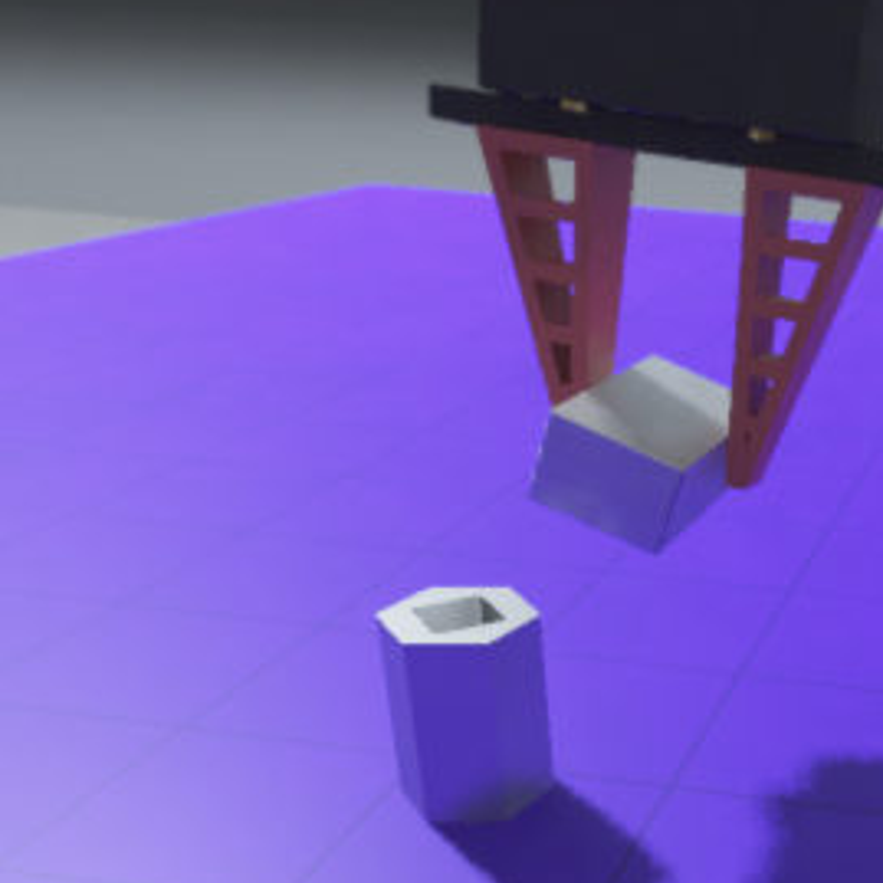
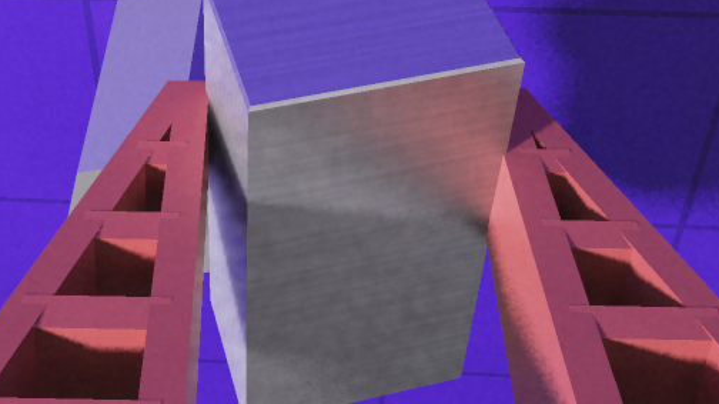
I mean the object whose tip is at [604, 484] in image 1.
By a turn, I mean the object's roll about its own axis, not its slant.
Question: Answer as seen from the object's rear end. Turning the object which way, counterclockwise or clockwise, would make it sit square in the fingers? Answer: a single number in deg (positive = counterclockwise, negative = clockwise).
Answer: -15
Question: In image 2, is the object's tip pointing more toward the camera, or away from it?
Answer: away
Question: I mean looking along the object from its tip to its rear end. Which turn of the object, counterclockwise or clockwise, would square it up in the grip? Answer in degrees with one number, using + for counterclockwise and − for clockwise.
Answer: 15
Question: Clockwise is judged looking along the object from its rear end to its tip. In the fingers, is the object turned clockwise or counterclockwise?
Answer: counterclockwise
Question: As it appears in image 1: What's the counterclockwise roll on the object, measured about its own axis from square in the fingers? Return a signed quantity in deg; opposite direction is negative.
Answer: -15
